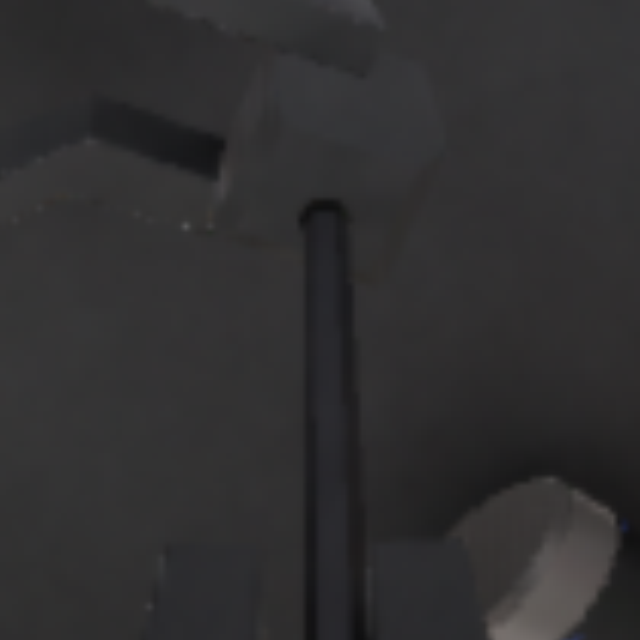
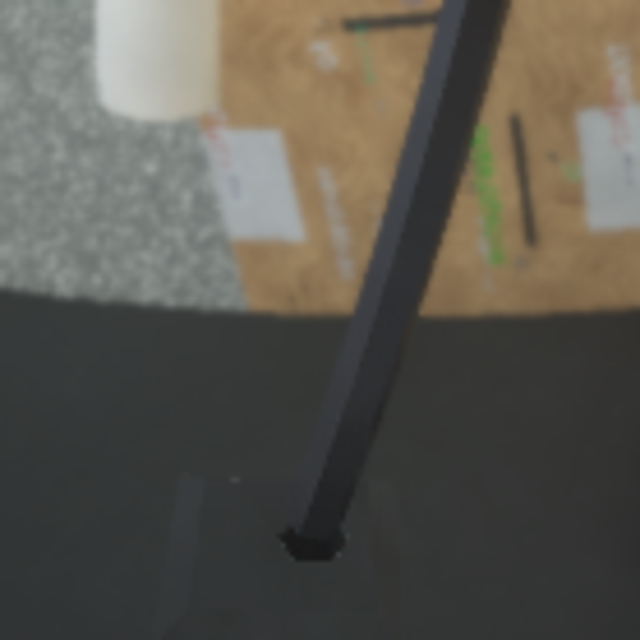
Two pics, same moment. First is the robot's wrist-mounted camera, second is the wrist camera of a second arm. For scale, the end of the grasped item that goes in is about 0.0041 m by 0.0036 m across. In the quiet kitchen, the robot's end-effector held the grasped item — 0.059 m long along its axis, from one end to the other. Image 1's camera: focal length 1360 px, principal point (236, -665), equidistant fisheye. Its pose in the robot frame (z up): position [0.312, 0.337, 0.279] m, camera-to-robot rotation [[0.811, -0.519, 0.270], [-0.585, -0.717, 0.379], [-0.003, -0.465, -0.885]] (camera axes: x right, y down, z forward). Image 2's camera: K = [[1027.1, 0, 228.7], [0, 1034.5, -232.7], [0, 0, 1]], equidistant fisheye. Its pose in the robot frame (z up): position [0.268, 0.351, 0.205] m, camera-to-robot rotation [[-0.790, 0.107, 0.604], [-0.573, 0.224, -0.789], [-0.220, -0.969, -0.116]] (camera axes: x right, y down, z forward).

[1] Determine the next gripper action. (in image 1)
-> Tilt the grasped item's rear end 14° closer to the camera, pivoting on its leading end. Then push it straight in.
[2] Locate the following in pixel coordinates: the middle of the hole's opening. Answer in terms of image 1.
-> (323, 220)
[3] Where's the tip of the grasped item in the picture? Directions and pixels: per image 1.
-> (326, 224)
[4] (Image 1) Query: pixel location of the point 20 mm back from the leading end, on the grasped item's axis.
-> (330, 357)
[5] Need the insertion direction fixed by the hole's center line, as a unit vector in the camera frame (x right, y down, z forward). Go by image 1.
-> [0.05, 0.27, 0.96]
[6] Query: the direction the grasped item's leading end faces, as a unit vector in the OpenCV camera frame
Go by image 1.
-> [0.04, 0.03, 1.00]
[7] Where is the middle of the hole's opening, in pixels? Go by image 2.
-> (314, 538)
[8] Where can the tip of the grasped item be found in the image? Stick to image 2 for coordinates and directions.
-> (311, 524)
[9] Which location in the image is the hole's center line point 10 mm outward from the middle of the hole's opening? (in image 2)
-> (319, 442)
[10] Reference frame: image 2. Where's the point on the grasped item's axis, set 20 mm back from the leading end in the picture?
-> (391, 297)
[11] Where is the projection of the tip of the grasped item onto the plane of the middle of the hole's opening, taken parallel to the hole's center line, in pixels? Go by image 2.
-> (311, 536)
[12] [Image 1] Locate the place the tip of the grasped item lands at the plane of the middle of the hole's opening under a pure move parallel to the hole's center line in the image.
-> (326, 219)
